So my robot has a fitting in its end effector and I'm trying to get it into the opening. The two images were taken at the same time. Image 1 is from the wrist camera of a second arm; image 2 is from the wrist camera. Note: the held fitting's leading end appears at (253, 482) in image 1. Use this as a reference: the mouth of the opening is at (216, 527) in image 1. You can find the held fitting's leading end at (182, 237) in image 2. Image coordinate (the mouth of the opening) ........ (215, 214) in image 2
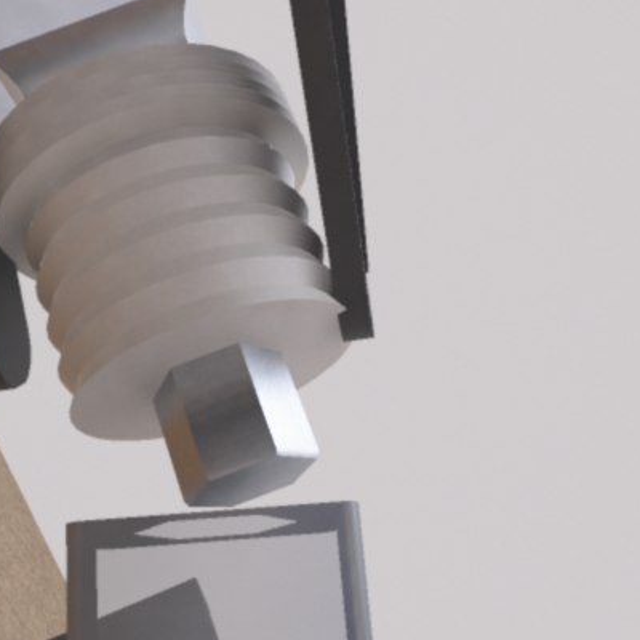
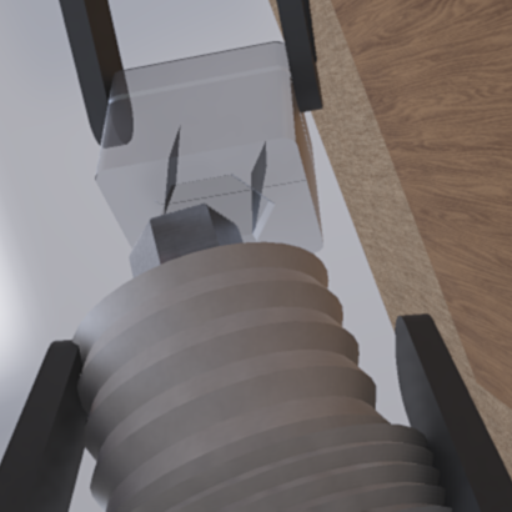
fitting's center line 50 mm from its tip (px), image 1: (138, 147)
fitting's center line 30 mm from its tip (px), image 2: (237, 431)
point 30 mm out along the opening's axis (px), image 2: (212, 399)
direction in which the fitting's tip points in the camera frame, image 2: [-0.32, -0.66, 0.68]
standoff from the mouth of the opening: 4.7 mm
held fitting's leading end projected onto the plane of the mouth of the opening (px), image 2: (184, 213)
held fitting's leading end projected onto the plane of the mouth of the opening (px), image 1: (256, 523)
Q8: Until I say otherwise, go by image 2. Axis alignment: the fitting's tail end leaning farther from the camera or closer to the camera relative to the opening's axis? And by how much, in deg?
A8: farther, 3°
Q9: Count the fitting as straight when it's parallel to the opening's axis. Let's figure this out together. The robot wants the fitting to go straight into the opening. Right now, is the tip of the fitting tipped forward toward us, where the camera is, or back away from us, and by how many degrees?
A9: Forward toward us, 3 degrees.
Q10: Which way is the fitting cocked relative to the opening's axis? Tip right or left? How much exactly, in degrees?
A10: left, 16°
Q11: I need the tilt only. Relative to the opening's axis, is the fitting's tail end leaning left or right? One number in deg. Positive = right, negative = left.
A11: +16
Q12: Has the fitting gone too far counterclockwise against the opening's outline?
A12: No
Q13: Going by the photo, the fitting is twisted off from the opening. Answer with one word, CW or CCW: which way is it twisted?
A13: CW
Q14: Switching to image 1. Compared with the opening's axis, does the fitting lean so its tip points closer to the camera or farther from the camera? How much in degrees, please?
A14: closer, 7°
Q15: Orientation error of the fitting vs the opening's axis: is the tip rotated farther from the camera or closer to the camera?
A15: closer
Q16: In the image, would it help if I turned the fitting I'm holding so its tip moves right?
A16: No
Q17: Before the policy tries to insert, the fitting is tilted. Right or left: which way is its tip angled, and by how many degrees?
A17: Right, 14 degrees
